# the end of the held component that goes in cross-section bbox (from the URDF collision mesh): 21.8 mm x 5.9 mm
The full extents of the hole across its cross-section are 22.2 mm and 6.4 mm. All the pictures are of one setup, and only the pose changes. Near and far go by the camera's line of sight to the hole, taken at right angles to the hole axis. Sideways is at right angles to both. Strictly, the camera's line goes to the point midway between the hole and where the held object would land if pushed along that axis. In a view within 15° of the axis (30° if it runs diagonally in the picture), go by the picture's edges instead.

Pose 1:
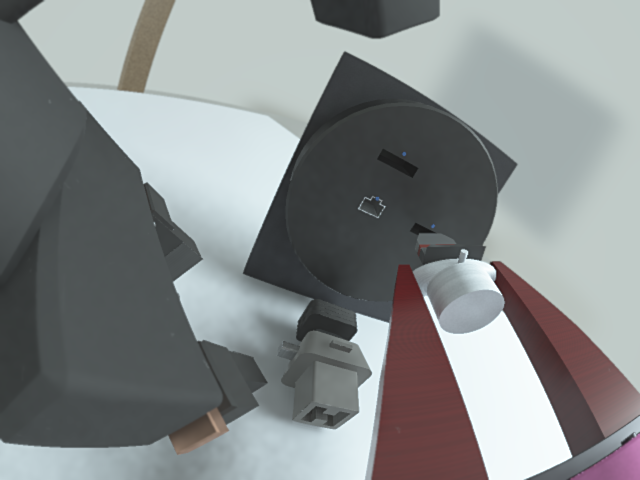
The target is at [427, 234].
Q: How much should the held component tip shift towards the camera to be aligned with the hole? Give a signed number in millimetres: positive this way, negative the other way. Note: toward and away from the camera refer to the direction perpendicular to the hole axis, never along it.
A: -2.5
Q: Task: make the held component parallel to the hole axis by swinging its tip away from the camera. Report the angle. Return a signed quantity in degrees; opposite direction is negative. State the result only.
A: 0.0
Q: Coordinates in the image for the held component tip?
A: [429, 236]

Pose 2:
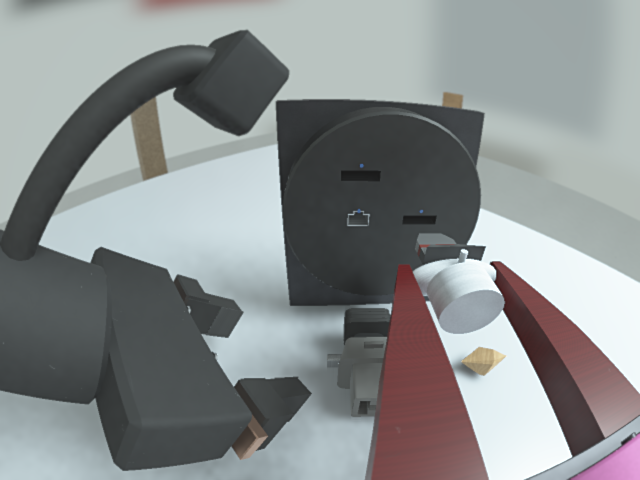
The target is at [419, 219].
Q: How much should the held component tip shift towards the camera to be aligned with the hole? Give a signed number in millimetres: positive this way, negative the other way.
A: 0.0
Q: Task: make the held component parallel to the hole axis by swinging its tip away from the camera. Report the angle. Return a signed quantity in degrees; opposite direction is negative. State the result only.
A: 0.0
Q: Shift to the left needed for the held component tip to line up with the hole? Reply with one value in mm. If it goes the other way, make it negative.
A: 0.0
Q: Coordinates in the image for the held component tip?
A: [429, 236]

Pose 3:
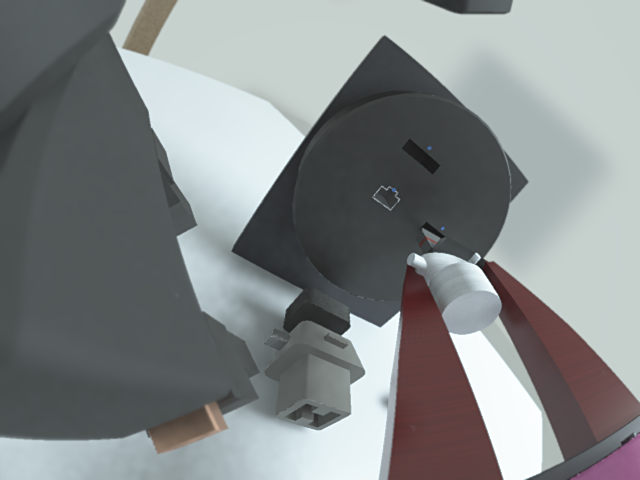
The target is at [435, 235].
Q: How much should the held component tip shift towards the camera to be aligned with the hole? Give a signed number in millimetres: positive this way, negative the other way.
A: -3.0
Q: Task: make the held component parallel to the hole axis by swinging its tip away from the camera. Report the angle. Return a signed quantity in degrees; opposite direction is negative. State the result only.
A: 1.2
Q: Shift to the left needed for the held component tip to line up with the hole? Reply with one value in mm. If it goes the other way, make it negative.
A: -3.1
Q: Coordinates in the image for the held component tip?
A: [428, 235]

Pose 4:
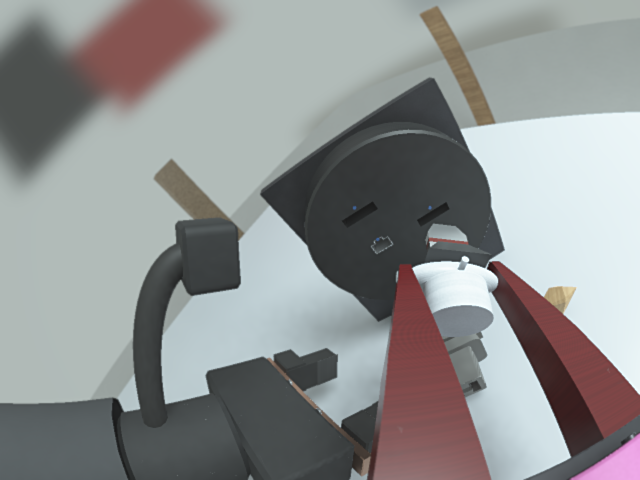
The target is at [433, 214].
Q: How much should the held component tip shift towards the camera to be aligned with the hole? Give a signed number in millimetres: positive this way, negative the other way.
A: -5.8
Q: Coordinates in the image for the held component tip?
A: [443, 227]

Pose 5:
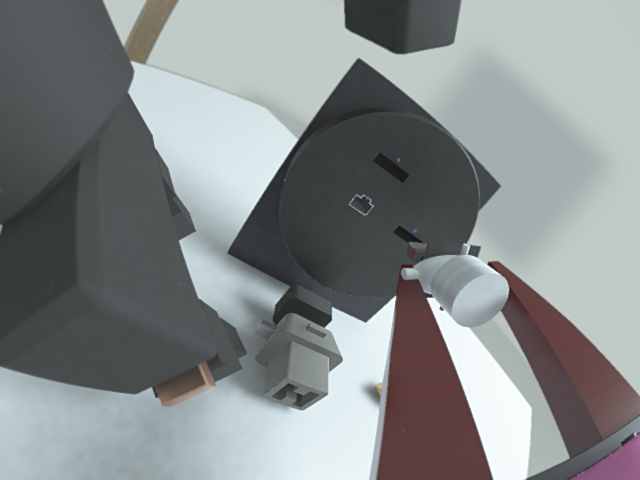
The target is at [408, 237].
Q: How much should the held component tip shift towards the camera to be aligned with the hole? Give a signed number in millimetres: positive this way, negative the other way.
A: -5.2
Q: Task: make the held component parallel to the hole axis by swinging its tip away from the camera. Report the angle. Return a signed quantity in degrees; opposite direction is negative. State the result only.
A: -4.3
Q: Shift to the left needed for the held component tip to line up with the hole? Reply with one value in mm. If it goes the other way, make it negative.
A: 2.9
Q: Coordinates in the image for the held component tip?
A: [417, 245]

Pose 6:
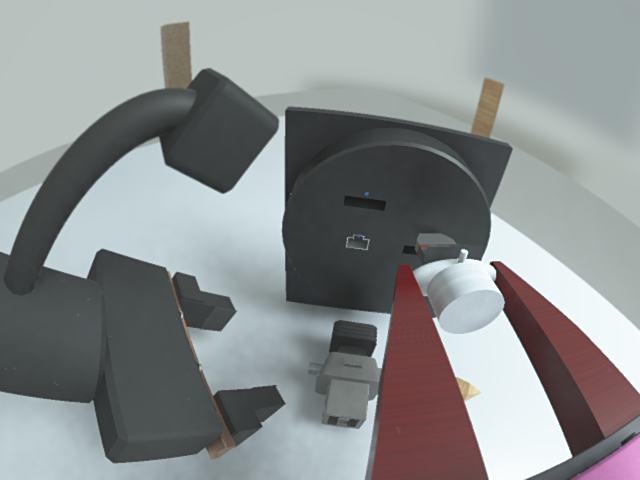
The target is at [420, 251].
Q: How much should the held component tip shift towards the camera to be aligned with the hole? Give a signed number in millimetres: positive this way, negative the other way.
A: -12.0
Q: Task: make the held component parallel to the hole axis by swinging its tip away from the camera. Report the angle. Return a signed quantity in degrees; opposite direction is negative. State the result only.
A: -3.9
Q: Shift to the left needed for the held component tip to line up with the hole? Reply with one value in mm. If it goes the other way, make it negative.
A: 7.2
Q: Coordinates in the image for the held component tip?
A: [429, 236]

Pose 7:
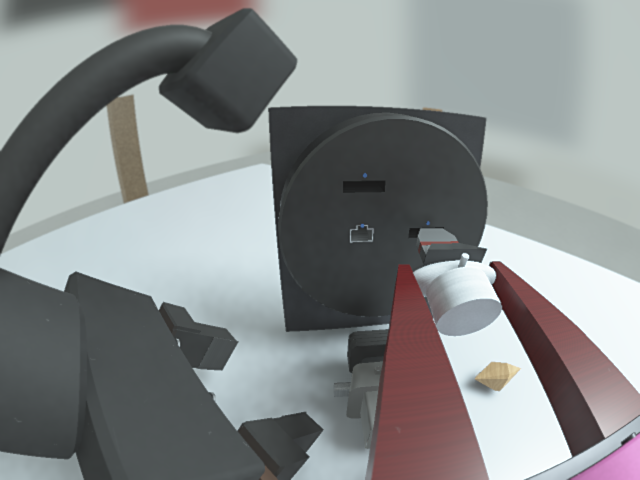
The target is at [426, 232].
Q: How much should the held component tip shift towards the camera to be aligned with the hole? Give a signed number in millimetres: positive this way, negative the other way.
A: -2.6
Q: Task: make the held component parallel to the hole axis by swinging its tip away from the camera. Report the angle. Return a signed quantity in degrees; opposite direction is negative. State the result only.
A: 4.5
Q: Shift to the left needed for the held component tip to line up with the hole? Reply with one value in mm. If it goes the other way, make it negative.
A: 2.6
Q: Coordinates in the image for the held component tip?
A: [430, 230]

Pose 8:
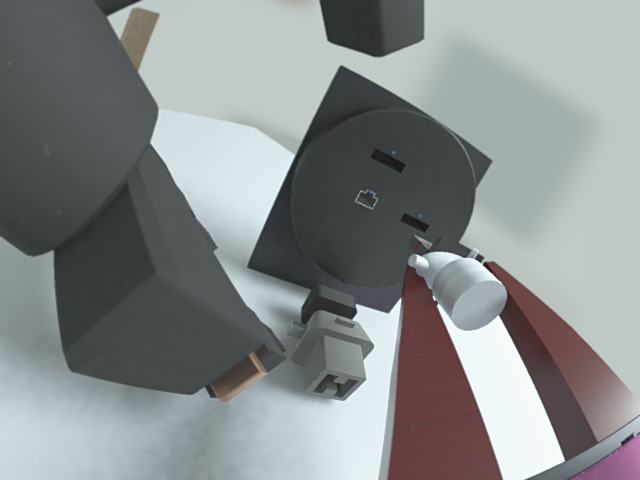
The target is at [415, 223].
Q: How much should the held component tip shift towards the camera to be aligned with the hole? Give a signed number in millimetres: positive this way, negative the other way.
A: -9.6
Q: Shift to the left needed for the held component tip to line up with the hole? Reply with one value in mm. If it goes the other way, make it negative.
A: -4.1
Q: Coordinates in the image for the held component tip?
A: [420, 241]
